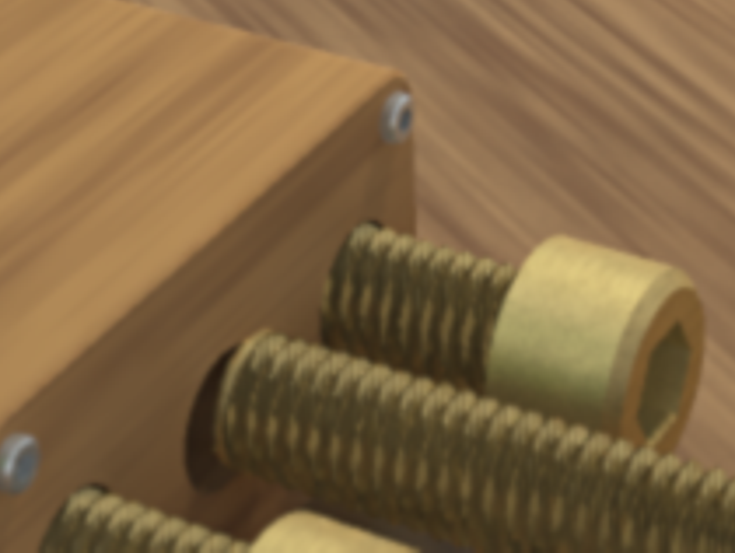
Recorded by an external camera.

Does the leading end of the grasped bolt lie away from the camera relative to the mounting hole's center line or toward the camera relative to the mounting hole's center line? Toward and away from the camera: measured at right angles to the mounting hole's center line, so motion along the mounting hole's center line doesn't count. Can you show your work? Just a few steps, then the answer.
Leading end at (248, 398), mounting hole at (225, 419)
Gap along the axis ≈ 0.2 mm
Pushed straight in, it lands at (246, 398)
Its miss has a component of 14.4 px away from the camera
Scale that way ≈ 4.21 px/mm
Offset = 14.4 / 4.21 = 3.4 mm
Answer: Away
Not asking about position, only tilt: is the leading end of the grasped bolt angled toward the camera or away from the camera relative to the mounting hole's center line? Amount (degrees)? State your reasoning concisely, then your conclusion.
If it were straight, the grasped bolt would be seen about 63° from end-on
It's seen about 63° from end-on
Its back end leans 63 - 63 = 0°
Answer: 0°
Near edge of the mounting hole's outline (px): (190, 407)
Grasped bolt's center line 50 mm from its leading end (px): (672, 535)
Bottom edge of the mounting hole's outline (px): (201, 494)
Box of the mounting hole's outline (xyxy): [183, 344, 265, 494]
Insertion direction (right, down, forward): [-0.83, -0.16, 0.54]
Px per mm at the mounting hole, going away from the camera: 4.2
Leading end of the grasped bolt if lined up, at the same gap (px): (226, 419)
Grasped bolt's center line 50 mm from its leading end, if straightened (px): (672, 538)
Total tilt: 0°
